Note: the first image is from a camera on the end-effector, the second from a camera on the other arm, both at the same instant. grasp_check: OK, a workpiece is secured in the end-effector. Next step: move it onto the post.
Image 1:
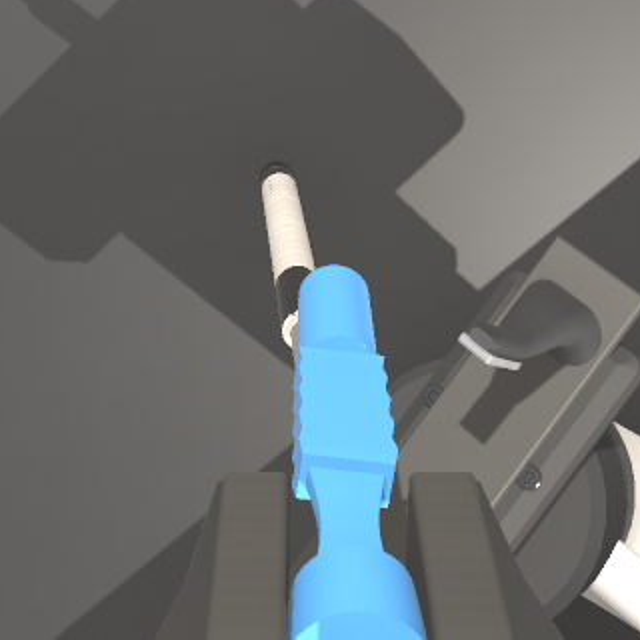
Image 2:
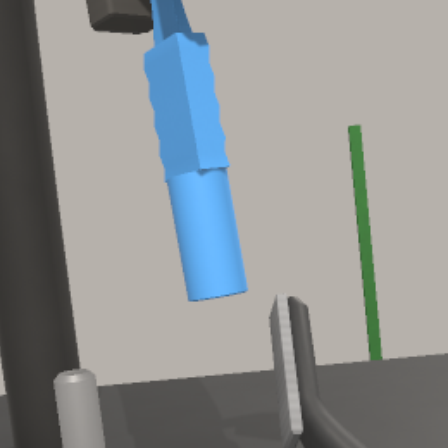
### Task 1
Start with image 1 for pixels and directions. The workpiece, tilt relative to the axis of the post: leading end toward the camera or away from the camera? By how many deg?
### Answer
away, 1.0°

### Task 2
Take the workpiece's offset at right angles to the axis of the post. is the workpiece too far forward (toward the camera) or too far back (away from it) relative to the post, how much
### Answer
too far forward, 33.8 mm

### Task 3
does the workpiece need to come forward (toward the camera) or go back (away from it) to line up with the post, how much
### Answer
back, 33.8 mm

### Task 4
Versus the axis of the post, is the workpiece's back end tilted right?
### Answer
no
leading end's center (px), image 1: [333, 296]
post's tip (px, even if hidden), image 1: [328, 453]
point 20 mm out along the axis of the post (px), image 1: [342, 528]
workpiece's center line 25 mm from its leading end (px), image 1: [338, 379]
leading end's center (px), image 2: [218, 296]
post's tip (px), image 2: [73, 372]
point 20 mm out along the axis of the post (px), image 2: [56, 249]
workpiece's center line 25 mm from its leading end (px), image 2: [194, 164]
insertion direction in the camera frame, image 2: [0.13, 0.99, 0.12]
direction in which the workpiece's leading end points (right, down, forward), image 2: [0.18, 0.98, 0.05]
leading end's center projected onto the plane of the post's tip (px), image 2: [222, 333]
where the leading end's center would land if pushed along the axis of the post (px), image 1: [328, 277]
